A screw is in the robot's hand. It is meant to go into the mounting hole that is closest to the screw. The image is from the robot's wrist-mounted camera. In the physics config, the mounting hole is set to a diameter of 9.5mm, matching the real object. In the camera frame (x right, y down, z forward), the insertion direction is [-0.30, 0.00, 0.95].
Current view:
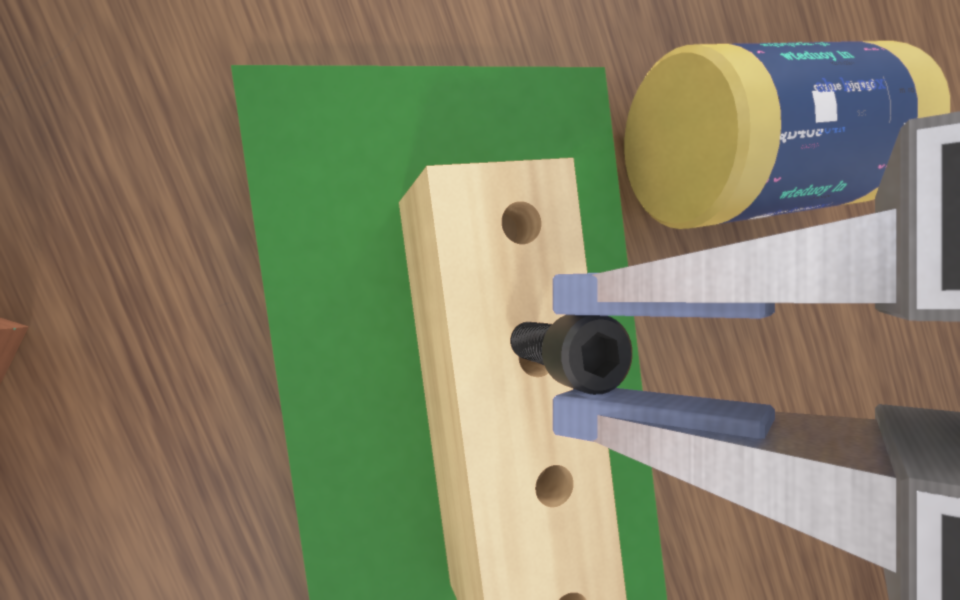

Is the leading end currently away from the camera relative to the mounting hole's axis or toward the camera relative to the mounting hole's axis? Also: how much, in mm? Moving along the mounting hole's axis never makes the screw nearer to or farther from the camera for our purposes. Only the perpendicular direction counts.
6 mm toward
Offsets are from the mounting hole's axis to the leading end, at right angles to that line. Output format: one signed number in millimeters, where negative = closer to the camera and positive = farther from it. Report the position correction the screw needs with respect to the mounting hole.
6
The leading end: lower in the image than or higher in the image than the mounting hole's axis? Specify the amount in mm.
3 mm higher
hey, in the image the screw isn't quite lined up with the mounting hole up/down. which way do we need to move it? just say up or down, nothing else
down
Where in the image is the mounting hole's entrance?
[538, 355]
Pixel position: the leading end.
[526, 340]
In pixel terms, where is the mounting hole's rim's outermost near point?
[519, 351]
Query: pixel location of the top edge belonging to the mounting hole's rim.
[543, 335]
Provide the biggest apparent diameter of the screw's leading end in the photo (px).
37
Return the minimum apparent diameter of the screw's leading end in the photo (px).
34
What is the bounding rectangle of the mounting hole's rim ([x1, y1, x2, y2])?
[518, 334, 557, 377]
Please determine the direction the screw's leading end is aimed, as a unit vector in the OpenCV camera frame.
[-0.30, 0.00, 0.95]
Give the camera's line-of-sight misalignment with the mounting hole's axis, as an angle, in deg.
25
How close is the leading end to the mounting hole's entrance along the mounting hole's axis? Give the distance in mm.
6 mm
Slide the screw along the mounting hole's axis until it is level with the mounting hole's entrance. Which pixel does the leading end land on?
[516, 338]
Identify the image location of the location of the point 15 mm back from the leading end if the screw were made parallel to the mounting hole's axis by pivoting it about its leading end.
[560, 346]
